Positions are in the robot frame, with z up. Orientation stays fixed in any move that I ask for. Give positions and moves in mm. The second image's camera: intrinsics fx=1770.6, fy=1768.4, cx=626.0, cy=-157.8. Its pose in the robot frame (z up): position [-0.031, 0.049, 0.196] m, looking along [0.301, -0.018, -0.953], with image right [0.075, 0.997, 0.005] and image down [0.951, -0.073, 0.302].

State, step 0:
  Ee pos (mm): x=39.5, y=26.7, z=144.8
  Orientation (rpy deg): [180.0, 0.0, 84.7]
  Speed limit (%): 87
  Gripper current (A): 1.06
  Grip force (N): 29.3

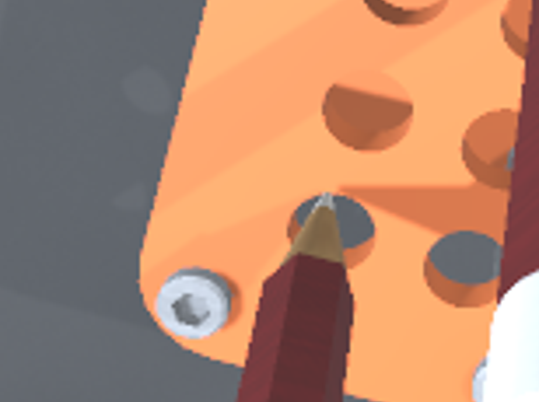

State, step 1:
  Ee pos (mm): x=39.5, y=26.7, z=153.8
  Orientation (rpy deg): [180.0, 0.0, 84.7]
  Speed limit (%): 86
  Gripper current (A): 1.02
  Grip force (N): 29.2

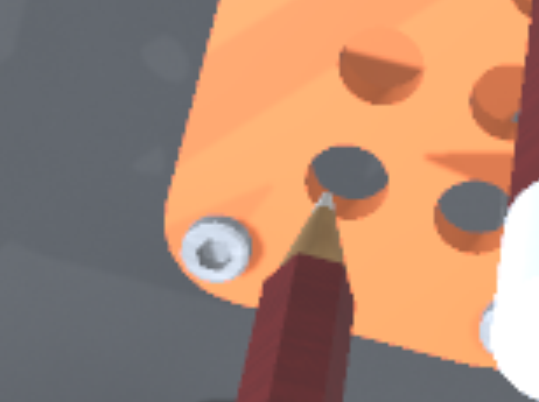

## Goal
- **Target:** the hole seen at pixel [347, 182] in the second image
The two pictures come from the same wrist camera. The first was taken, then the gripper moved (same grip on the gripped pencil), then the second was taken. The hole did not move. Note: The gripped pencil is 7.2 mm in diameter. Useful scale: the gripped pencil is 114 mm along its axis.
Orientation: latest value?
[180.0, 0.0, 84.7]
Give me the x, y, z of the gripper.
x=39.5, y=26.7, z=153.8
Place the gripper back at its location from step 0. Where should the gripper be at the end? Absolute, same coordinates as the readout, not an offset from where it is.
x=39.5, y=26.7, z=144.8
